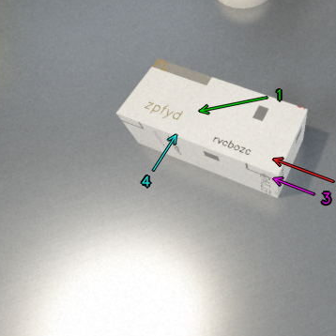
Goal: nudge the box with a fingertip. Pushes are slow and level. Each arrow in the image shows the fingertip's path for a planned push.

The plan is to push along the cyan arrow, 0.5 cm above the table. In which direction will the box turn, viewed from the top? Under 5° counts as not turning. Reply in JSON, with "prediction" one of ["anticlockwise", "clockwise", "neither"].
{"prediction": "clockwise"}
